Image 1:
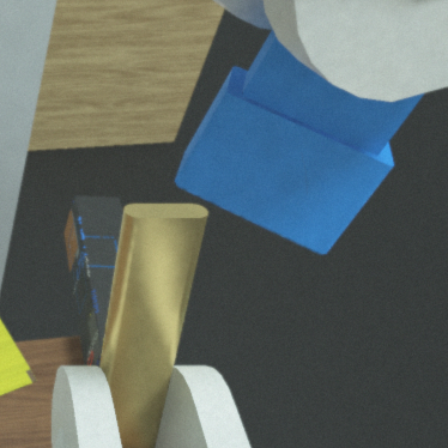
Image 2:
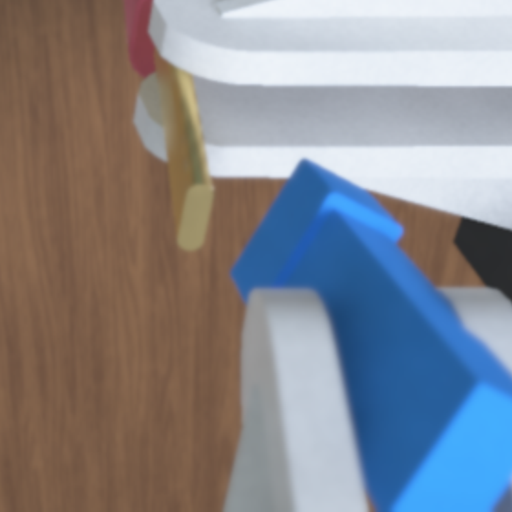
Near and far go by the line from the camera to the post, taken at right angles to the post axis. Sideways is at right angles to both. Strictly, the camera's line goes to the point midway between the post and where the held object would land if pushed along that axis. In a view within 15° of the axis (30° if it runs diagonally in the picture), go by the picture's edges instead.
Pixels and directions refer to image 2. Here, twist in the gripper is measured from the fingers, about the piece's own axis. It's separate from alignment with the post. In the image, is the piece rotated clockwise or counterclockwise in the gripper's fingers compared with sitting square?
clockwise
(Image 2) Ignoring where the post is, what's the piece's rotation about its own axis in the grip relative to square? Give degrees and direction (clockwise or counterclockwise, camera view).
30° clockwise
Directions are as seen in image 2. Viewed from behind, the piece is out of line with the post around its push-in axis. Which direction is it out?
Clockwise
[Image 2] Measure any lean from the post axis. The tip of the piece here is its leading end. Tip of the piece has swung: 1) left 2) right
1
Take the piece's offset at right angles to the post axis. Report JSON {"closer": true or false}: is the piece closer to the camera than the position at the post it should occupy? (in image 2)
{"closer": true}
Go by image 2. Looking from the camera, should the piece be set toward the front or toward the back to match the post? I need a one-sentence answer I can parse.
It should be set toward the back.
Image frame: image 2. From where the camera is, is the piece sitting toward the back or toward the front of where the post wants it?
front
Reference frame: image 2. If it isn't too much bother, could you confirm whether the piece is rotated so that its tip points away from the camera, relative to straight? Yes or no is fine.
Yes
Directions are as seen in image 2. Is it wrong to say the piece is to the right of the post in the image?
No
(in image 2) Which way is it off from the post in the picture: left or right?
Right
